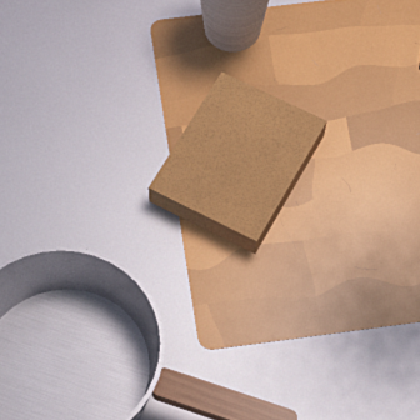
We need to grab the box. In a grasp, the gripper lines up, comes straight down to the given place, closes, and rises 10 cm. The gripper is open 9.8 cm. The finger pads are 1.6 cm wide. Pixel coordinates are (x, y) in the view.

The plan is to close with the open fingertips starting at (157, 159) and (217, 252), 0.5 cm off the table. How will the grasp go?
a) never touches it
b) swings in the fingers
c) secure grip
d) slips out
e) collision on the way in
d
